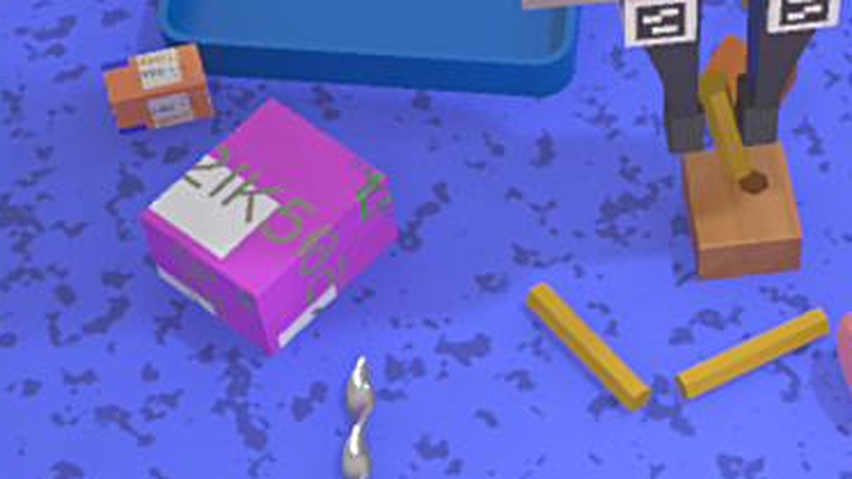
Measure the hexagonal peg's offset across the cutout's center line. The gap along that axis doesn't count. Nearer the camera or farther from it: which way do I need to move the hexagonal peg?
Nearer the camera.

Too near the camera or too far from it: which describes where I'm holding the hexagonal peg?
Too far from it.

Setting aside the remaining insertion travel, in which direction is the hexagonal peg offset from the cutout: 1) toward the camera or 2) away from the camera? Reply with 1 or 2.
2

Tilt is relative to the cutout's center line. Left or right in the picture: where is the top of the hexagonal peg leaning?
Left

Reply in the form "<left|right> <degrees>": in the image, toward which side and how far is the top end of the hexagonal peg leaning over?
left 10.2

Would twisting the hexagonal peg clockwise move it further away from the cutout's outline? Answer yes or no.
Yes

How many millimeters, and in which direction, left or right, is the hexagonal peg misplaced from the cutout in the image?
4.5 mm, left

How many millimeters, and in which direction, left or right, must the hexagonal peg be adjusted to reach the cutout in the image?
4.5 mm, right

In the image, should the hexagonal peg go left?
No

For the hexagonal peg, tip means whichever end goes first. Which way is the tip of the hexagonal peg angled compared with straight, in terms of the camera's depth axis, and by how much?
Away from the camera, 8.5°

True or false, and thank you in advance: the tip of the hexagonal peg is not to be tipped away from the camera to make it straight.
True

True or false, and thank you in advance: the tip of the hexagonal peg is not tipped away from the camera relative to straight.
False
